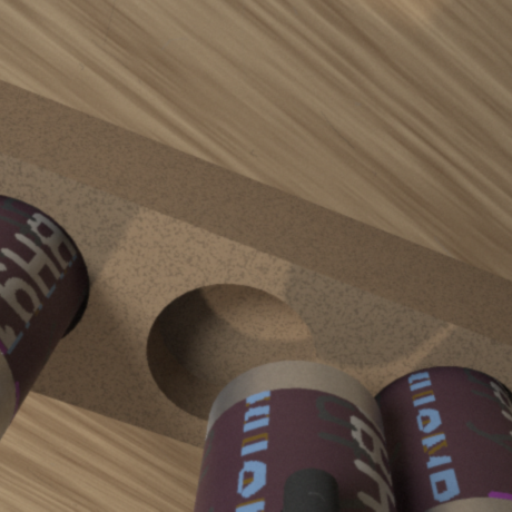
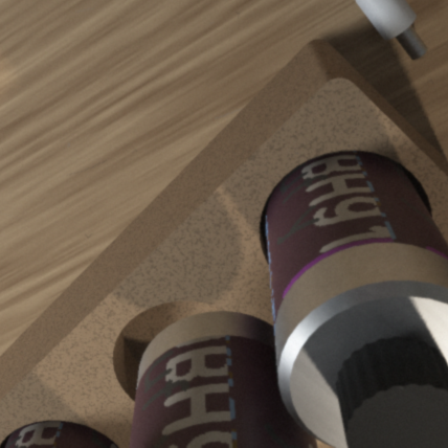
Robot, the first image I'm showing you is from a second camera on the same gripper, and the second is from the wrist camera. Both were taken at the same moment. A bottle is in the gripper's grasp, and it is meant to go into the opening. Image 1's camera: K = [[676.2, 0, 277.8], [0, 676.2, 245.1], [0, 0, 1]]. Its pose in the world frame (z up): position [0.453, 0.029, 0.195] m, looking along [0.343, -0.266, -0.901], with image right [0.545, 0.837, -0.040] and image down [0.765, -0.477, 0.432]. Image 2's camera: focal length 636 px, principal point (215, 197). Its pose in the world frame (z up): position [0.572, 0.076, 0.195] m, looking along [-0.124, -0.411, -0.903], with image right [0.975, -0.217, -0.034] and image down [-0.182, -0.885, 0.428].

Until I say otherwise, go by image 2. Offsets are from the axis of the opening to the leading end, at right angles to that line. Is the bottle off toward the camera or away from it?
toward

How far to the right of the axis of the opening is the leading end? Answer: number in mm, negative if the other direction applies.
+9

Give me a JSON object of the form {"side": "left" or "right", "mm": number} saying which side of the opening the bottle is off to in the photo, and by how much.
{"side": "right", "mm": 9}

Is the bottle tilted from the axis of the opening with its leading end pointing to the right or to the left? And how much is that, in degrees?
Left, 3.4°

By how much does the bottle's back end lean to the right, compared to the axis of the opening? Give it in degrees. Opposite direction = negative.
+3.4

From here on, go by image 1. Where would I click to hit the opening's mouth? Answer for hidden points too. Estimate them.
(231, 358)

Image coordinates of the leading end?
(295, 423)

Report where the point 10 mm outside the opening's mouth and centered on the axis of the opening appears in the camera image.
(226, 381)

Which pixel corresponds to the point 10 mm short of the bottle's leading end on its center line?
(295, 454)

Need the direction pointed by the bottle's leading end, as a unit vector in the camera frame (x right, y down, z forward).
[0.03, -0.48, 0.87]

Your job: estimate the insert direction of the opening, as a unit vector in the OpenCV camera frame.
[0.04, -0.43, 0.90]

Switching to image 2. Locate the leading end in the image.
(219, 372)

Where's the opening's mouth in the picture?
(188, 364)

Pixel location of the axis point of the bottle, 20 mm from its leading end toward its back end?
(222, 431)

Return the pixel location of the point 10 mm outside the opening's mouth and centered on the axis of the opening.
(186, 387)

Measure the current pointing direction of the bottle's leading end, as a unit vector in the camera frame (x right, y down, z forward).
[-0.03, -0.43, 0.90]

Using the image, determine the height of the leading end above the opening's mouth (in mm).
21 mm

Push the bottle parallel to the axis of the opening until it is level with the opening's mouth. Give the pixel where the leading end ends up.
(221, 323)

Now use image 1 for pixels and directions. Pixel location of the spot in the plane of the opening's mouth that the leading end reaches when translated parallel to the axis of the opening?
(296, 371)

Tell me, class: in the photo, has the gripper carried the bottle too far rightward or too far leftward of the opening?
It has carried it too far rightward.

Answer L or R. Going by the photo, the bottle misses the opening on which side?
R
